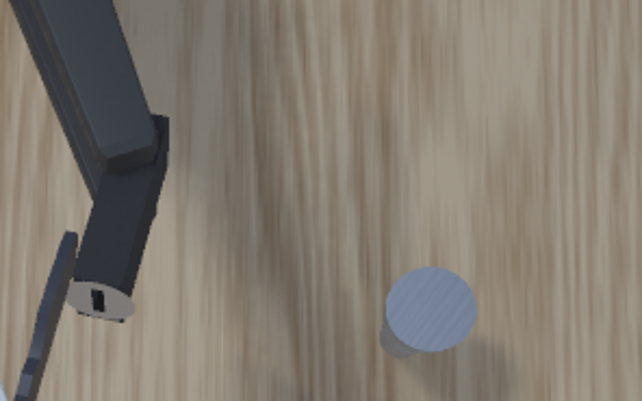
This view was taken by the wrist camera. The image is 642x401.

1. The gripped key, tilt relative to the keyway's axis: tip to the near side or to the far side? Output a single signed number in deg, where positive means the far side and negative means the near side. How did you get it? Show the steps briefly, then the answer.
Tip at (72, 235)
20 mm back along its center line: (39, 348)
If it were straight, that would be at (38, 346)
The difference has a component of 2.5 px to the far side
At about 2.45 px/mm, that's 2.5 / 2.45 = 1.0 mm
Its rear end leans asin(1.0 / 20) = 3° that way, so its tip points to the near side
Answer: -3
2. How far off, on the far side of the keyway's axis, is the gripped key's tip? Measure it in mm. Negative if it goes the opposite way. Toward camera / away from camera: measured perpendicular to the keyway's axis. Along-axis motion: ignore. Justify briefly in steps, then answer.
Tip at (72, 235), keyway at (98, 300)
Gap along the axis ≈ 6.7 mm
Pushed straight in, it lands at (82, 200)
Its miss has a component of 91.6 px to the near side
Scale that way ≈ 2.64 px/mm
Offset = 91.6 / 2.64 = 34.7 mm
Answer: -34.7
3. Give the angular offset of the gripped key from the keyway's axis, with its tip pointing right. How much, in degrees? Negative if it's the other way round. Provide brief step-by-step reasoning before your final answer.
Tip at (72, 235)
20 mm back along its center line: (39, 348)
If it were straight, that would be at (38, 346)
The difference has a component of 1.3 px right
At about 6.47 px/mm, that's 1.3 / 6.47 = 0.2 mm
Its rear end leans asin(0.2 / 20) = 1° that way, so its tip points left
Answer: -1
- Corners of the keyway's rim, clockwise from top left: (90, 288), (103, 290), (105, 312), (93, 310)
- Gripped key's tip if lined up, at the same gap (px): (89, 331)
